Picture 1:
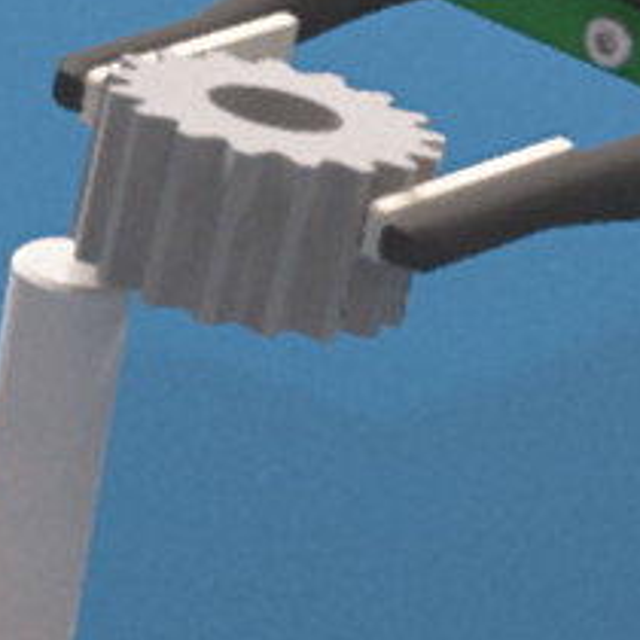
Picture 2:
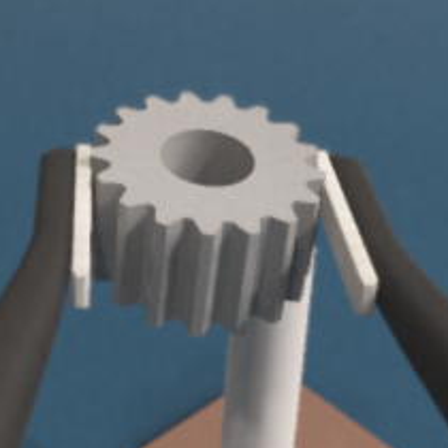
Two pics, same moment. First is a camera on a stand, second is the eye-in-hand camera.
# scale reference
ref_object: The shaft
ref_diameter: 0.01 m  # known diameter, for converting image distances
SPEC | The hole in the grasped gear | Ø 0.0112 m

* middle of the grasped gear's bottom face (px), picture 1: x=237, y=277
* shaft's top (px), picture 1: x=75, y=262
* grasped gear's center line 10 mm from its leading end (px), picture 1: x=263, y=160
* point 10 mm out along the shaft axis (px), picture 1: x=95, y=148
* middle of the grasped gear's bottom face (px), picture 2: x=196, y=252
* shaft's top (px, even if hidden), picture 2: x=276, y=235
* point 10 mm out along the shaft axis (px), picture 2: x=282, y=167
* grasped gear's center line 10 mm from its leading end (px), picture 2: x=203, y=187
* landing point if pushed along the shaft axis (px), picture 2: x=195, y=264
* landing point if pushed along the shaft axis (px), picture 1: x=233, y=295
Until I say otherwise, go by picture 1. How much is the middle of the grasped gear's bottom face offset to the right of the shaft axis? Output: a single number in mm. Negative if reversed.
13.0
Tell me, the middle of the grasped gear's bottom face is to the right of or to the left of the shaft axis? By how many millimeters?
right, 13.0 mm
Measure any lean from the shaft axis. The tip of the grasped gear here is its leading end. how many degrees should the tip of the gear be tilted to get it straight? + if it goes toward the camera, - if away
-6°
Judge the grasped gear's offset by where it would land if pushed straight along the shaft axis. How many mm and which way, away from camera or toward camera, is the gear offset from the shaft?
1.0 mm toward the camera.
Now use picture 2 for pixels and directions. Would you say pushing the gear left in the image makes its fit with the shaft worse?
Yes
